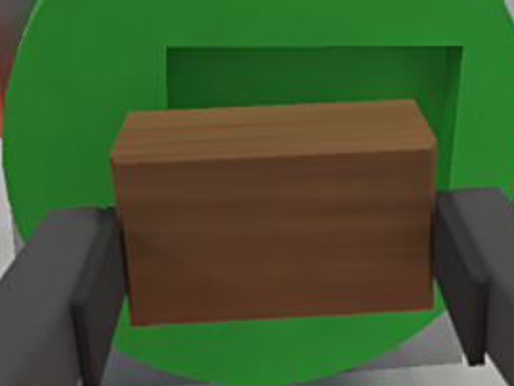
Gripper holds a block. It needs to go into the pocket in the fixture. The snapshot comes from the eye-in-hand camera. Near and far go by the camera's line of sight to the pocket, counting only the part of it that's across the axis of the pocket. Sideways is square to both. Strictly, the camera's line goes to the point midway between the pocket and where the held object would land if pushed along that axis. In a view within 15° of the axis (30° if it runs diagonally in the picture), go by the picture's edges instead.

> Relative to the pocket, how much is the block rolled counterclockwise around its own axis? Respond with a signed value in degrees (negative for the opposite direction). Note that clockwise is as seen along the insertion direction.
4
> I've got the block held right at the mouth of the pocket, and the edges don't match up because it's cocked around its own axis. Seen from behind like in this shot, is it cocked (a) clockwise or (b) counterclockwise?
b
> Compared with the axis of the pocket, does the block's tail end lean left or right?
Left
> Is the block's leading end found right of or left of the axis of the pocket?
Left
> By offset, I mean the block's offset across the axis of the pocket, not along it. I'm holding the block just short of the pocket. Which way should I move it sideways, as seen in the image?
Right.
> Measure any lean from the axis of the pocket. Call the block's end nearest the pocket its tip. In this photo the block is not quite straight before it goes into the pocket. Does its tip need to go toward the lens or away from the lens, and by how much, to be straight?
Toward the lens, 4°
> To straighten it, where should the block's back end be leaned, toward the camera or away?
It should be leaned away from the camera.
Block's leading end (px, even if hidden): (275,182)
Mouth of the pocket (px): (315,139)
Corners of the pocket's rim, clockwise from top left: (165,47), (463,45), (445,219), (169,232)
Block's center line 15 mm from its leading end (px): (277,219)
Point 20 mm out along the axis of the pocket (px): (343,180)
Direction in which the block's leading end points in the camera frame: [-0.06, -0.39, 0.92]
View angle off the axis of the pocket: 22°
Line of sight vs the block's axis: 21°
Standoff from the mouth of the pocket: 9.2 mm
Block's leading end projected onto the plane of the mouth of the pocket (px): (266,163)
